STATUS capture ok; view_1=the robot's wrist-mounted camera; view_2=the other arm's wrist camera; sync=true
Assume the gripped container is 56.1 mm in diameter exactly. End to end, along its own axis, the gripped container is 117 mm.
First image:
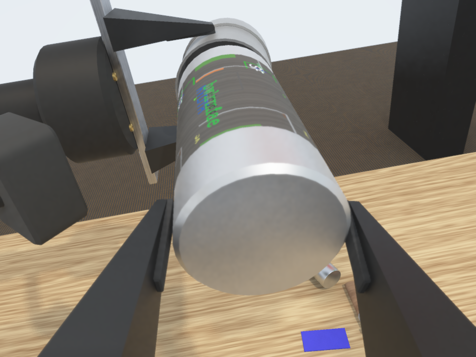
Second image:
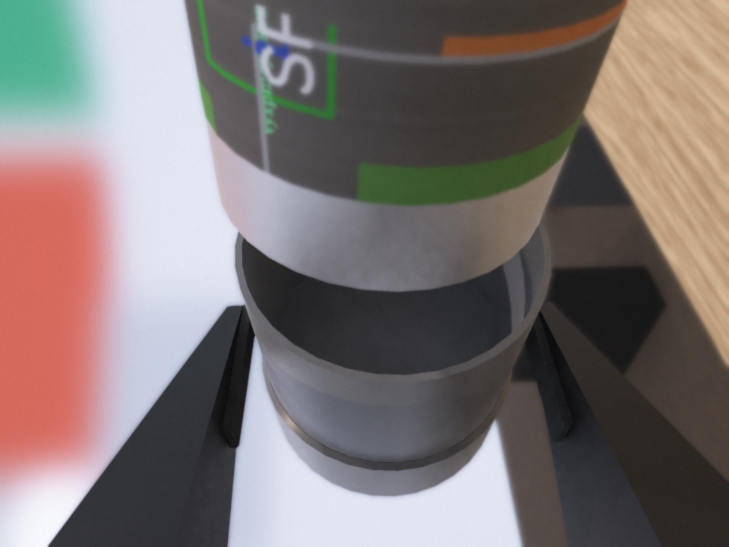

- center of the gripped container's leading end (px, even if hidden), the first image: x=227, y=94
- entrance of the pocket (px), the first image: x=225, y=91
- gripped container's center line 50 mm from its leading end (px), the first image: x=238, y=136
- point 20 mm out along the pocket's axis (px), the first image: x=224, y=102
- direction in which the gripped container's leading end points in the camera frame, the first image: [-0.12, -0.58, 0.80]
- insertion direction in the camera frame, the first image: [0.00, -0.54, 0.84]
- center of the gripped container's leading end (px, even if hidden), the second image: x=380, y=178
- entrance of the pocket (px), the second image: x=392, y=238
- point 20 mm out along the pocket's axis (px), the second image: x=396, y=160
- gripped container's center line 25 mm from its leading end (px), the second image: x=394, y=38
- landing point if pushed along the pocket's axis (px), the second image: x=379, y=230
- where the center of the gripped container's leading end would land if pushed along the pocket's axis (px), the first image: x=228, y=86
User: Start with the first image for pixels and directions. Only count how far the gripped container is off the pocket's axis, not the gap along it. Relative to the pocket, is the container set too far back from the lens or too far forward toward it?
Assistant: Too far forward toward the lens, 2.8 mm.
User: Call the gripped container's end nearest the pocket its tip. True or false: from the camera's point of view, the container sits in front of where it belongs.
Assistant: True
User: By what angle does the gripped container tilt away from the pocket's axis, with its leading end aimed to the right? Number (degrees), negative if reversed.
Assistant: -7
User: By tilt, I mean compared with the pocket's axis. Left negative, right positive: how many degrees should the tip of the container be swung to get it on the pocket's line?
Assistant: 7°
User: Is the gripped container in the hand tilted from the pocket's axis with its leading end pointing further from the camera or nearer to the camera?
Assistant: nearer
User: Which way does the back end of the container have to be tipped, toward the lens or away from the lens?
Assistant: Toward the lens
